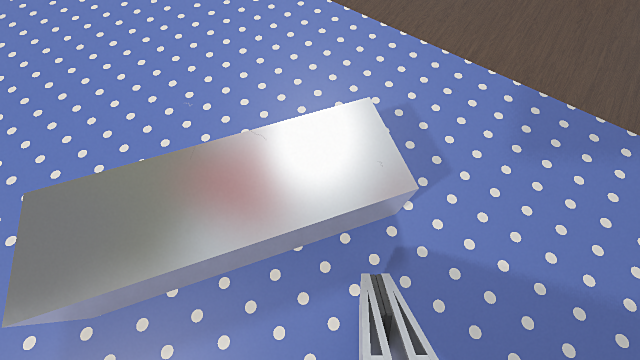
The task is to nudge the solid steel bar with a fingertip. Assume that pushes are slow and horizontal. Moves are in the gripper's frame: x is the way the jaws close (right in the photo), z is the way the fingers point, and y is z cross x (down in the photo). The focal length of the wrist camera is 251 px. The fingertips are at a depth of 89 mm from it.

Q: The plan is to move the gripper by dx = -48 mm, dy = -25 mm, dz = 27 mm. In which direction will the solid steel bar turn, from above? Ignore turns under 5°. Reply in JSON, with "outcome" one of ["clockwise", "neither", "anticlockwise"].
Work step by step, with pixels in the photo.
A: The push goes from (373, 290) to (250, 194).
In the photo, it goes mostly left.
The center of mass is at (234, 204).
The push's line passes above the center of mass.
Pushing left, above the center of mass, turns it counterclockwise.
Answer: {"outcome": "anticlockwise"}
